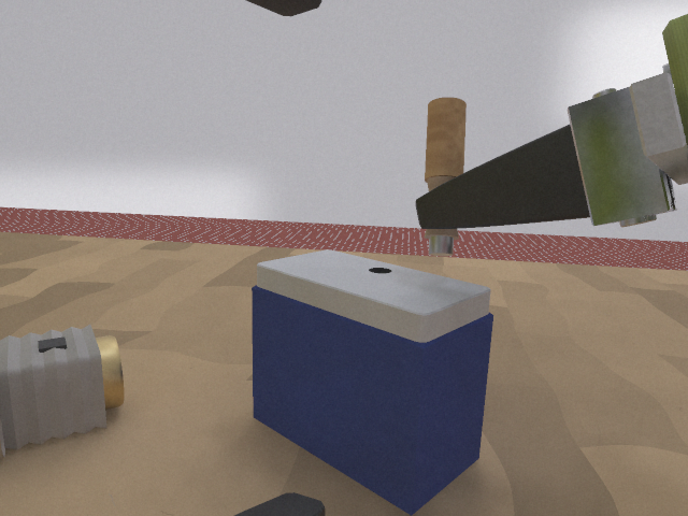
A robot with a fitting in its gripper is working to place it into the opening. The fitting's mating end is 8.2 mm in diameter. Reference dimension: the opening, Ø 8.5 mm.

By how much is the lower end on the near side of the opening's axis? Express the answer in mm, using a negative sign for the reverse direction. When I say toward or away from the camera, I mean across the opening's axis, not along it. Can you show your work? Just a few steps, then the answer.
Lower end at (440, 254), opening at (380, 270)
Gap along the axis ≈ 9.0 mm
Pushed straight in, it lands at (438, 280)
Its miss has a component of 5.9 px to the near side
Scale that way ≈ 0.72 px/mm
Offset = 5.9 / 0.72 = 8.2 mm
So: 8.2
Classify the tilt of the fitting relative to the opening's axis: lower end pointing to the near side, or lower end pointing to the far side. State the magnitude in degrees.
20° to the near side
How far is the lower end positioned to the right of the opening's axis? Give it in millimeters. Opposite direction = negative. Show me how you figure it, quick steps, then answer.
Lower end at (440, 254), opening at (380, 270)
Gap along the axis ≈ 9.0 mm
Pushed straight in, it lands at (438, 280)
Its miss has a component of 59.0 px right
Scale that way ≈ 2.86 px/mm
Offset = 59.0 / 2.86 = 20.6 mm
So: 20.6
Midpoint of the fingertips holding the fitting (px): (428, 214)
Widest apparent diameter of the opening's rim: 23 px
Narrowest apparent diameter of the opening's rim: 6 px
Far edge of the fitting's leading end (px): (440, 256)
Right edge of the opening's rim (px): (391, 271)
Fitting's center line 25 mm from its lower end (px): (443, 182)
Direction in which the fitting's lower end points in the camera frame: [-0.06, 0.99, -0.12]
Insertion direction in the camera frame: [-0.03, 0.97, 0.23]
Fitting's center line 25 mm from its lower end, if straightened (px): (446, 180)
